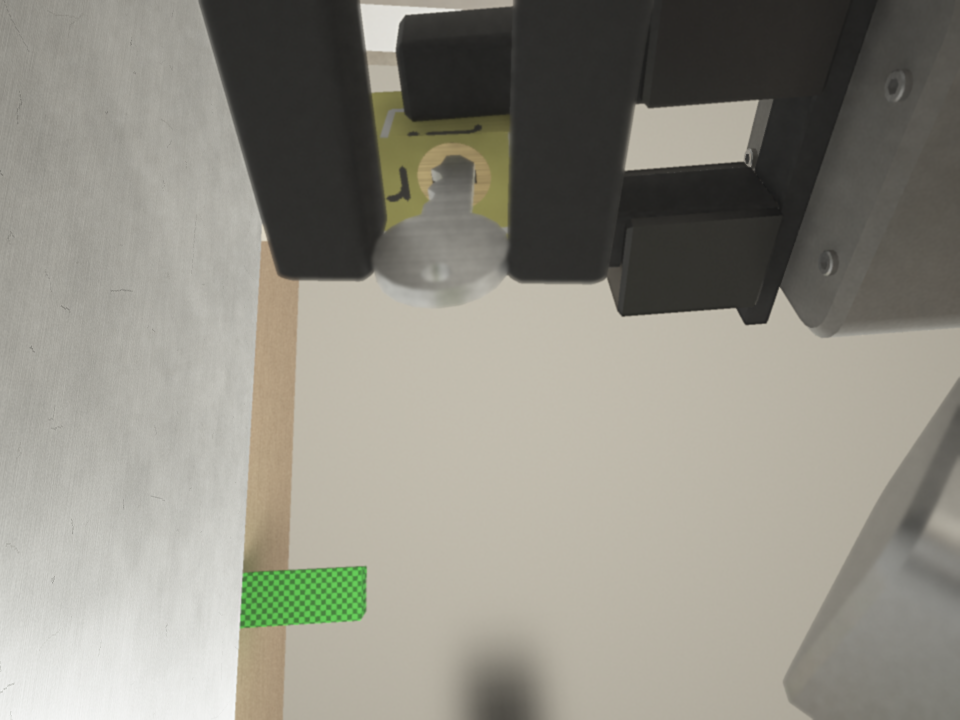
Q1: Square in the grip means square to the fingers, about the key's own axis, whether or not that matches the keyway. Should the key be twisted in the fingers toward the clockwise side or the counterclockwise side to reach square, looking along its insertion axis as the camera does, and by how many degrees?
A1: the clockwise side, 4 degrees

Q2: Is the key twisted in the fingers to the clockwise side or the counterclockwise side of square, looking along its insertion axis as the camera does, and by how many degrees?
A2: the counterclockwise side, 4 degrees

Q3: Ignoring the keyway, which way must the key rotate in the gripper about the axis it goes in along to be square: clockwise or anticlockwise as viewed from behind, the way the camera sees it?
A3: clockwise

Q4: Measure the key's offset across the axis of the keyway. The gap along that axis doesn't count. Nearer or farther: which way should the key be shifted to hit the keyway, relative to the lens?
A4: Farther
